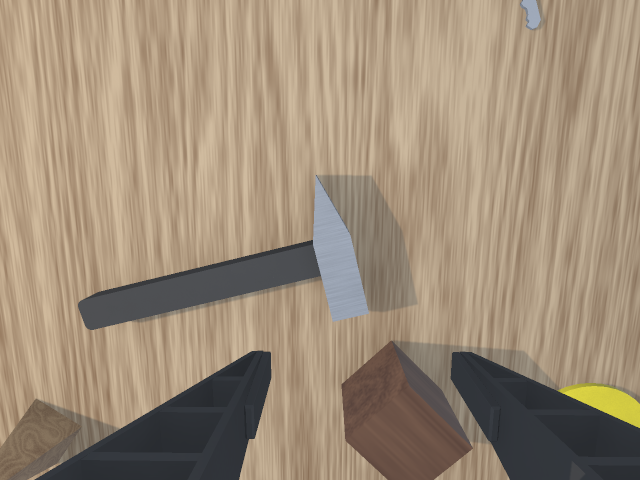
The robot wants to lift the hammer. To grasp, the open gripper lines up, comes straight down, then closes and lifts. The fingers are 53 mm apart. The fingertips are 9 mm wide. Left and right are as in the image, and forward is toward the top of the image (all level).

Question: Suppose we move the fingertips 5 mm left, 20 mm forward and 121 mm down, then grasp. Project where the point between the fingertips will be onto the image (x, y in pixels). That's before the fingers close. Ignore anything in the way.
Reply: [335, 233]

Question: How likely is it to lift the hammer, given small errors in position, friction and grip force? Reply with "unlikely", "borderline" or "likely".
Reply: likely

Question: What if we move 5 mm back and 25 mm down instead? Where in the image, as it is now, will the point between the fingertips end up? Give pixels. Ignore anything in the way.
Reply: [354, 343]

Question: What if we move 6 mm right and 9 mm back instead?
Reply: [380, 392]

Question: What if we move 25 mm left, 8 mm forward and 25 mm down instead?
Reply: [286, 309]

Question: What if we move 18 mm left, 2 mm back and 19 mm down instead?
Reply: [305, 341]

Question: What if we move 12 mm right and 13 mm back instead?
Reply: [399, 403]

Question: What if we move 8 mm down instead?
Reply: [358, 352]
